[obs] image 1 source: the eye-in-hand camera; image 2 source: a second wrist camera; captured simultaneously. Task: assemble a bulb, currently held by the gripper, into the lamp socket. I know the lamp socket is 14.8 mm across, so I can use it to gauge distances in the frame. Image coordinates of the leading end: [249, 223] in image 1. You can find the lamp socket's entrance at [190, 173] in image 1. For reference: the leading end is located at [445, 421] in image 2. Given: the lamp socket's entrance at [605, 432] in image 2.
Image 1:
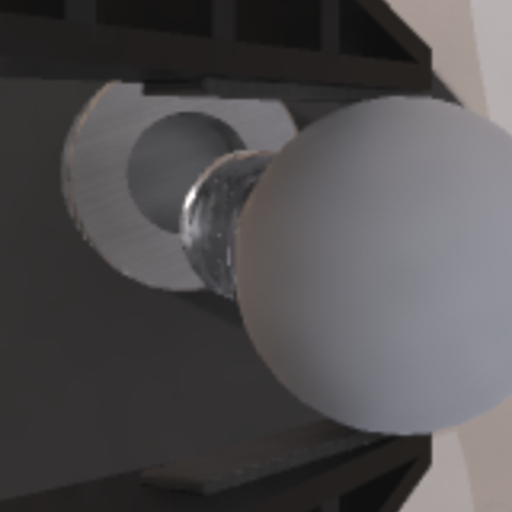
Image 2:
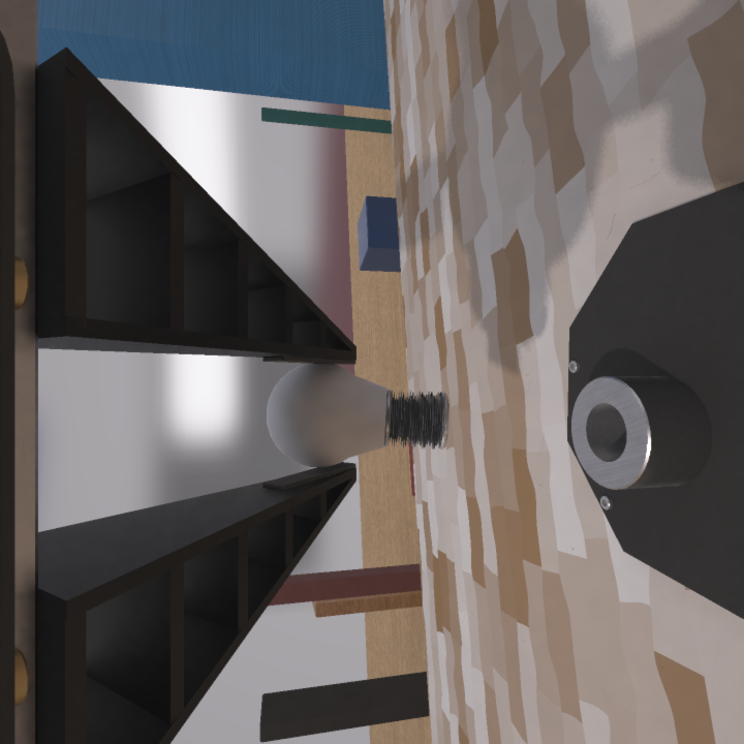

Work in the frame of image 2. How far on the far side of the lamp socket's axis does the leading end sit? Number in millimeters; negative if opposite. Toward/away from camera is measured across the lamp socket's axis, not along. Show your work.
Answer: Leading end at [445, 421], lamp socket at [605, 432]
Gap along the axis ≈ 42.7 mm
Pushed straight in, it lands at [605, 416]
Its miss has a component of 1.8 px toward the camera
Scale that way ≈ 2.73 px/mm
Offset = 1.8 / 2.73 = 0.7 mm
Answer: -0.7

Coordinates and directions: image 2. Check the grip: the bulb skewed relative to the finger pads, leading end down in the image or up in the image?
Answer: down

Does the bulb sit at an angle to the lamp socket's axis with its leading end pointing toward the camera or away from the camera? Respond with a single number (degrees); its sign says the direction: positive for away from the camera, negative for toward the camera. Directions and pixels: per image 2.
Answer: -12

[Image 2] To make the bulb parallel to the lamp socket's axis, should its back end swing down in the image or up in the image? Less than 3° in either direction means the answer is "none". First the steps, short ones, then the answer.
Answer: Leading end at [445, 421]
30 mm back along its center line: [317, 414]
If it were straight, that would be at [316, 424]
The difference has a component of 11.1 px up in the image
At about 4.39 px/mm, that's 11.1 / 4.39 = 2.5 mm
Its back end leans asin(2.5 / 30) = 5° that way, so its leading end points down in the image
Answer: down
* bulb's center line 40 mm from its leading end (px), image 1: [479, 283]
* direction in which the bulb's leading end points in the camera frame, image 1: [-0.52, -0.05, 0.85]
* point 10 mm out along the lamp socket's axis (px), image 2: [569, 433]
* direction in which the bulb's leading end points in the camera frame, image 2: [1.00, 0.05, -0.03]
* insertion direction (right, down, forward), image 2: [0.98, -0.01, 0.20]
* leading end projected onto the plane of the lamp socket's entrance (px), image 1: [188, 206]

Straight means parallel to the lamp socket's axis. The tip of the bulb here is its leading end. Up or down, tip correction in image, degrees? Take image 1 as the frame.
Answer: Down 3°

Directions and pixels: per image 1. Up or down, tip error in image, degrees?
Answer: Up 3°
